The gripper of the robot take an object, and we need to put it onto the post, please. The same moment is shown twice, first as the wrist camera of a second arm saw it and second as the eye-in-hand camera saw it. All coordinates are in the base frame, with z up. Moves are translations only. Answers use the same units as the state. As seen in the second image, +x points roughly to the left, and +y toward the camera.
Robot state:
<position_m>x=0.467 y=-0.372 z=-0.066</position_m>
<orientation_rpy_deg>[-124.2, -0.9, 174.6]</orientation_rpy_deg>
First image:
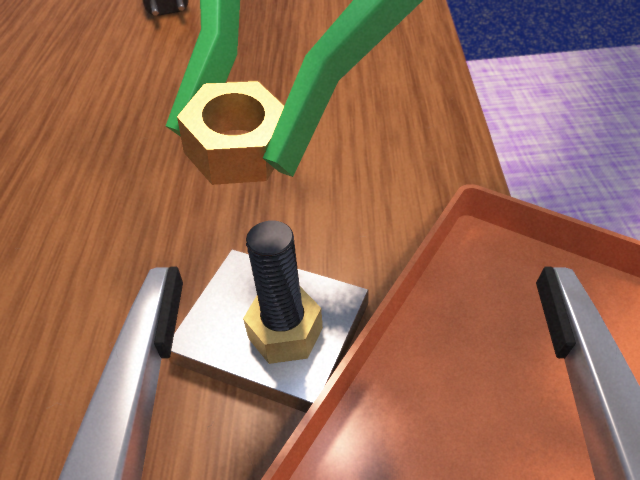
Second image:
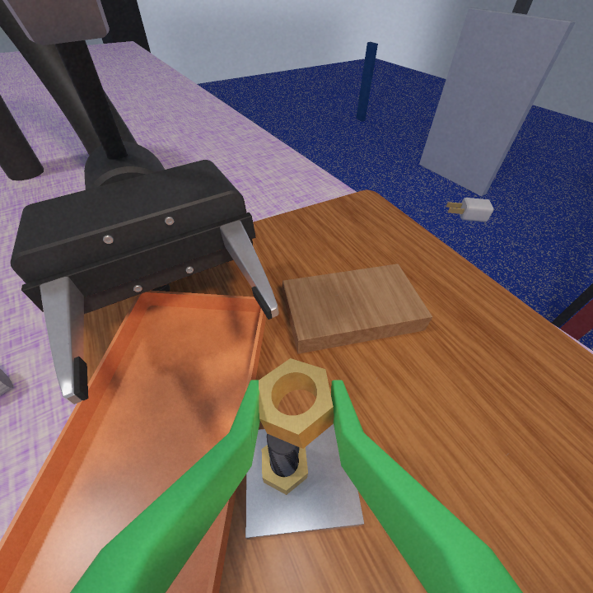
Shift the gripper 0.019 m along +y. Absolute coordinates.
x=0.467 y=-0.353 z=-0.066
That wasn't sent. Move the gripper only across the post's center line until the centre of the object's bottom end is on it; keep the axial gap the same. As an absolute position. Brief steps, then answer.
Now at x=0.467 y=-0.372 z=-0.066
Move by x=0.007 y=-0.001 z=0.000
x: 0.467 + 0.007 = 0.474
y: -0.372 - 0.001 = -0.373
z: -0.066 + 0.000 = -0.066
=> x=0.474 y=-0.373 z=-0.066
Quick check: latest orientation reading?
[-124.2, -0.9, 174.6]
